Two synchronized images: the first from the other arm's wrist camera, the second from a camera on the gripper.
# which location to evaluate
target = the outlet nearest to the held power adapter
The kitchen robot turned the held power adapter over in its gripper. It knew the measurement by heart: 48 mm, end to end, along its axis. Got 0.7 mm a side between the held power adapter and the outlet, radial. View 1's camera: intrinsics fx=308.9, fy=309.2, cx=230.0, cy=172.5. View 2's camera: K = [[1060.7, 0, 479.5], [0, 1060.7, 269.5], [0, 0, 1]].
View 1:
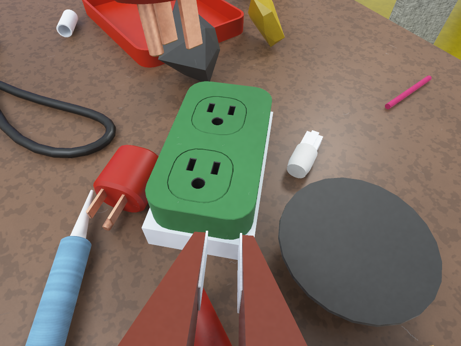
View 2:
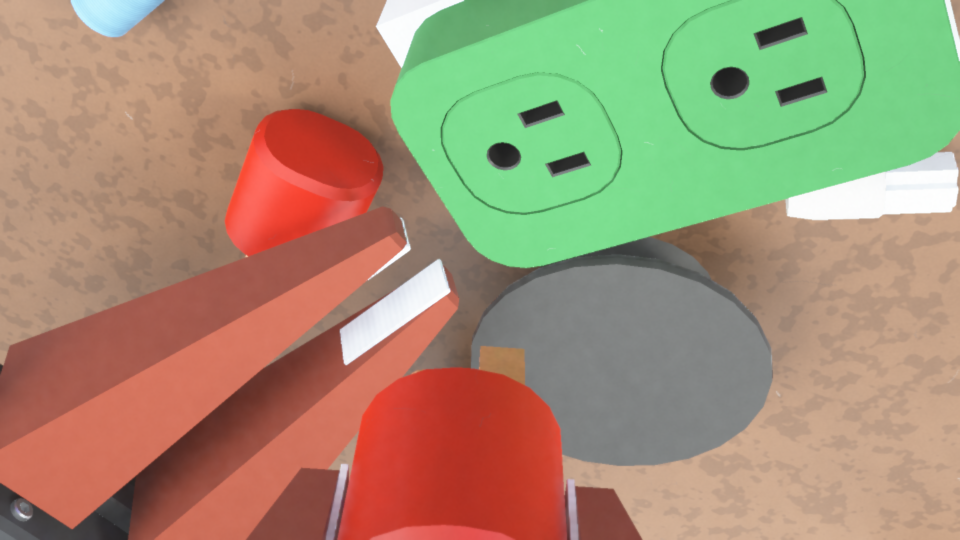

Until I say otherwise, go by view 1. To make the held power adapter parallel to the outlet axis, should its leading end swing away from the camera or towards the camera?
away
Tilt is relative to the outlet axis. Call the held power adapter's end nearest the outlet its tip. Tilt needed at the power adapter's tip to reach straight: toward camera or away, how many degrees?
Away, 14°
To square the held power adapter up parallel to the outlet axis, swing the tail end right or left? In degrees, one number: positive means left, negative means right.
-4
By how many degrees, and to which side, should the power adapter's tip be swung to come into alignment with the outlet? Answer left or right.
4 degrees, left
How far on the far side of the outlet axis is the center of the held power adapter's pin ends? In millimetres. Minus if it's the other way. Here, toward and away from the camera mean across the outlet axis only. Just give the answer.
2.0
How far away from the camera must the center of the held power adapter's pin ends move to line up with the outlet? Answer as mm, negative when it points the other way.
-2.0
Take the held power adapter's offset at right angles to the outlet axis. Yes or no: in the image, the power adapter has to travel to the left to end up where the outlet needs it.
No
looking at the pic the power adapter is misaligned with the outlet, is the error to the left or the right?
to the left
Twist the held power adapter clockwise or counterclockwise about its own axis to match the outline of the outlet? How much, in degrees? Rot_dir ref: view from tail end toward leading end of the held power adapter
counterclockwise, 30°
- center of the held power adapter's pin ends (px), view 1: (170, 49)
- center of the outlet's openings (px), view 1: (201, 173)
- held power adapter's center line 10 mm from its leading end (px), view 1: (163, 16)
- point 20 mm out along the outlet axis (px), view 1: (198, 146)
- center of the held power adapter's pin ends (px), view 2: (464, 383)
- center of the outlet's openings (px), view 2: (530, 147)
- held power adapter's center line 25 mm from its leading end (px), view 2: (455, 501)
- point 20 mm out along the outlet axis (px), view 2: (518, 213)
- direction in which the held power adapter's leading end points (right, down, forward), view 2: [0.03, -0.50, 0.86]
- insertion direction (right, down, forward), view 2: [0.14, -0.68, 0.72]
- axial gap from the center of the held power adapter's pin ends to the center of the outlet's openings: 66.0 mm
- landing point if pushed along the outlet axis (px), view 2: (516, 123)
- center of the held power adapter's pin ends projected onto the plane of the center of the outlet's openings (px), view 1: (188, 172)
